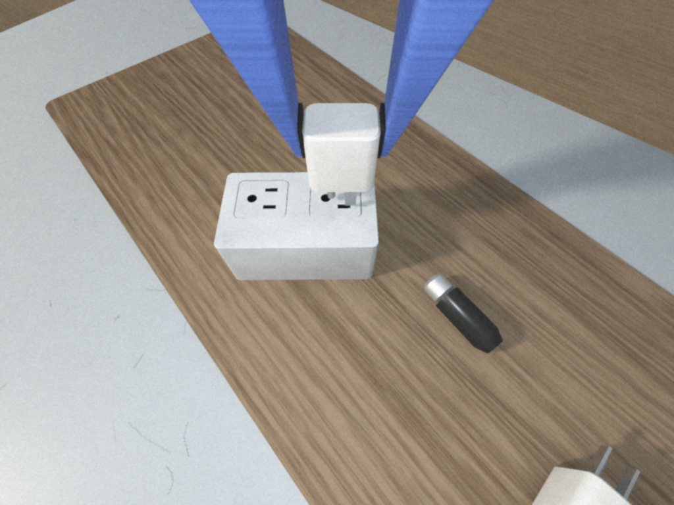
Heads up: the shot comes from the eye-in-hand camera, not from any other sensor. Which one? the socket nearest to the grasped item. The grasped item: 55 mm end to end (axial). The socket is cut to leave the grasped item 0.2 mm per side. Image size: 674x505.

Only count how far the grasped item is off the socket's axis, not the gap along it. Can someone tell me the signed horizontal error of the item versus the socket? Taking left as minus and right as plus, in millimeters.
+3.6 mm

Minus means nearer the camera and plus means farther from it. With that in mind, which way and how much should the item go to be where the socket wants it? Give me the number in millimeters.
+1.4 mm

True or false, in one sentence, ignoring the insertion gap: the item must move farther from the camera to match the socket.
True, it must move farther from the camera.

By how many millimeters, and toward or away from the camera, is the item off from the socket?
1.4 mm toward the camera.
